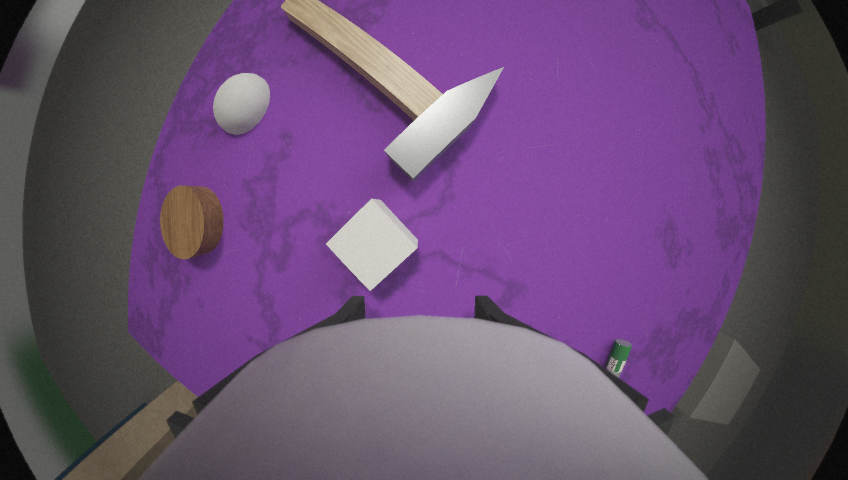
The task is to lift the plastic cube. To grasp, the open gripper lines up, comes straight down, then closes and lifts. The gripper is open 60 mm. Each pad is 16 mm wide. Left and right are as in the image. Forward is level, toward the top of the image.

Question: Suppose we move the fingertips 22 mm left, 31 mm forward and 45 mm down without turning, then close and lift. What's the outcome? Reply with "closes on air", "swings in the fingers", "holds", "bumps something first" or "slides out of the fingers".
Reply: bumps something first

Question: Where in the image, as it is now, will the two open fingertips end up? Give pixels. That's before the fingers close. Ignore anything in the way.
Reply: (344, 242) and (431, 242)

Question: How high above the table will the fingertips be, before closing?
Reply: 7 mm

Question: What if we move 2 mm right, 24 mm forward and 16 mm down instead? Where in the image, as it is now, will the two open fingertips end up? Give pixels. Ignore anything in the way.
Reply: (371, 260) and (474, 260)

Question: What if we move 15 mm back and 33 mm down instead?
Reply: (375, 312) and (464, 312)

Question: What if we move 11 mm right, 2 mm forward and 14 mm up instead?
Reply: (381, 316) and (500, 314)

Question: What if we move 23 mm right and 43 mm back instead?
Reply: (408, 375) and (506, 371)
